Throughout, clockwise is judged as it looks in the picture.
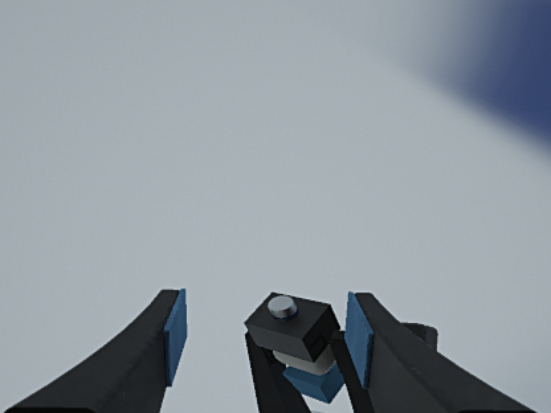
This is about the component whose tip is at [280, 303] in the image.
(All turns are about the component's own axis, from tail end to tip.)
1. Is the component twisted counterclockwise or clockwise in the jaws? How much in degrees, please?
Clockwise, 11°
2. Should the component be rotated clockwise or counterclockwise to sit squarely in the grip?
Counterclockwise
